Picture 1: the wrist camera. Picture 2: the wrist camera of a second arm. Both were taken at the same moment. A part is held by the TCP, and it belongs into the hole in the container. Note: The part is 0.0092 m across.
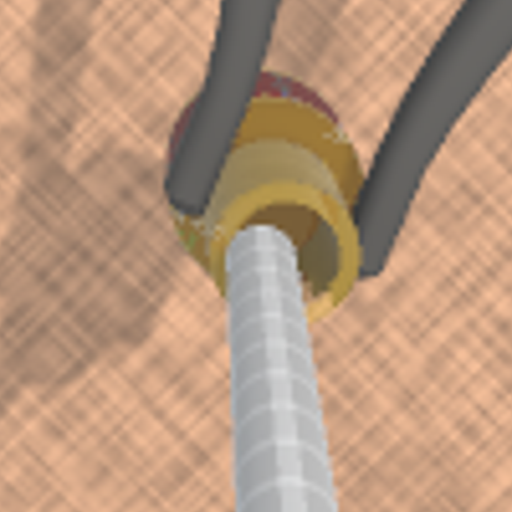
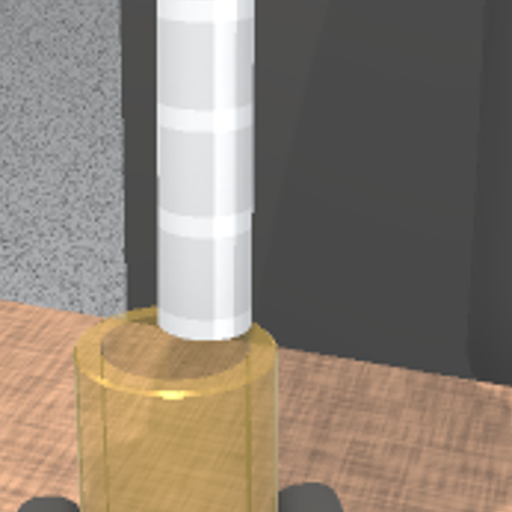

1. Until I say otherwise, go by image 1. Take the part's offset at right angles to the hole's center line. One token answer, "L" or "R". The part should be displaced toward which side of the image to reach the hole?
R
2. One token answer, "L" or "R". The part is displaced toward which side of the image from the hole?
L
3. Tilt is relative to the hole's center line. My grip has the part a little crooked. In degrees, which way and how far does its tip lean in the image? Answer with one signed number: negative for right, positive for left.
-2°
